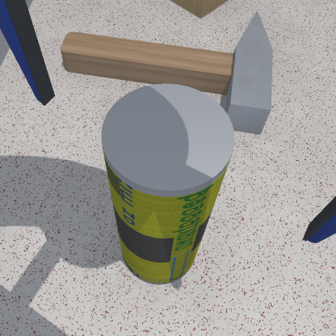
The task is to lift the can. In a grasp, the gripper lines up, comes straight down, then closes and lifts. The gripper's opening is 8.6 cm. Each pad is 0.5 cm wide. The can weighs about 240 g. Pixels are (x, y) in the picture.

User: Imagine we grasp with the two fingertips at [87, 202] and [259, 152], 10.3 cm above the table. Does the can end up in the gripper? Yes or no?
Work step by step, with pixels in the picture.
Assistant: Way in: clear.
The fingers overlap it by 3.1 cm from their tips.
Width at the pads: 5.3 cm
Once gripped, the pads press on it about 5° from head-on.
Weight: about 240 g
Center of mass: [162, 205], 0.4 cm horizontally from the middle of where it's gripped
The pads can hold that.
Answer: Yes
